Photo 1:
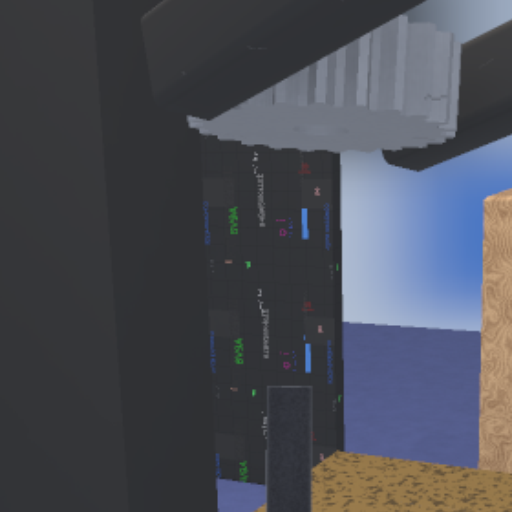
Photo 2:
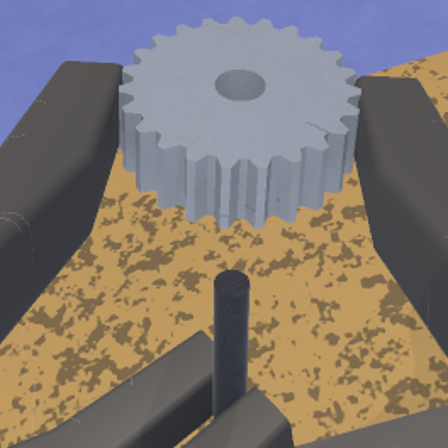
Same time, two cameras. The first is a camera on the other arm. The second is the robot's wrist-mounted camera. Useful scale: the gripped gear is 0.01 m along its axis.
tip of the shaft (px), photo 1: [289, 386]
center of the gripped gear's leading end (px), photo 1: [321, 130]
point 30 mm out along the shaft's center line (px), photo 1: [290, 133]
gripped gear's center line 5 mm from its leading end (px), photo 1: [323, 86]
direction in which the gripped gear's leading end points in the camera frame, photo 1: [-0.05, 1.00, 0.06]
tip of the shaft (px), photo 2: [231, 282]
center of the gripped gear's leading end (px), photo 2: [237, 142]
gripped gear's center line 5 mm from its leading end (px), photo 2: [238, 113]
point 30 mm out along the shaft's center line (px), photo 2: [234, 122]
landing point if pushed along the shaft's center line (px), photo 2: [234, 305]
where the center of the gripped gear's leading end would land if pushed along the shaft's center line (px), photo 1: [319, 387]

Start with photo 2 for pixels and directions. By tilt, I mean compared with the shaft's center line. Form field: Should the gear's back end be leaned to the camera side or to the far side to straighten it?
The back end should be leaned 2° to the far side.

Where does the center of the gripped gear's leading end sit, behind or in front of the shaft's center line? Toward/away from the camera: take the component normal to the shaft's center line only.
in front

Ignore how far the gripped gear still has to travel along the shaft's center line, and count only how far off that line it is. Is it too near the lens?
Yes

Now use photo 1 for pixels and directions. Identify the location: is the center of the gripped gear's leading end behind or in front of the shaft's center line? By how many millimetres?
in front, 2.3 mm

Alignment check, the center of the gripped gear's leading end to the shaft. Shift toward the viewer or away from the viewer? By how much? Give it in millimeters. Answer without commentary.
away, 2.3 mm
